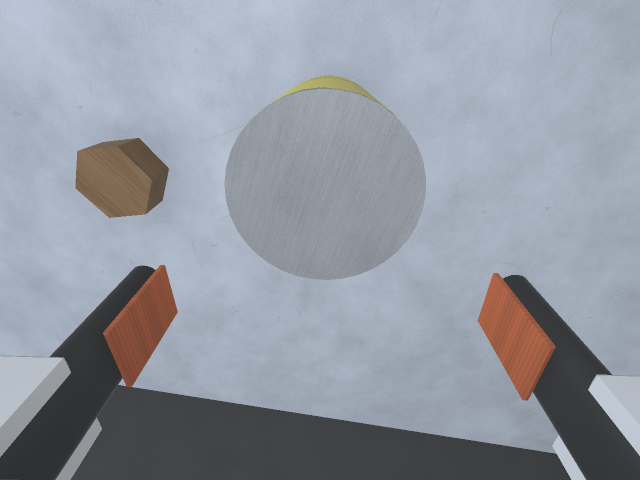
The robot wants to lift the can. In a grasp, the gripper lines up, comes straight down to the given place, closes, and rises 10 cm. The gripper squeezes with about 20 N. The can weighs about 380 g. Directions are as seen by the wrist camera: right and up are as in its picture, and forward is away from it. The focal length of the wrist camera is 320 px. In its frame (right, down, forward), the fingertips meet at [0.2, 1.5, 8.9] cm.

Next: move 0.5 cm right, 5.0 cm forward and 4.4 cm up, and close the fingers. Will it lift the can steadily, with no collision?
Yes

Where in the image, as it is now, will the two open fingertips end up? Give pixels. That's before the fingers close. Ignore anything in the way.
[235, 172] and [435, 175]
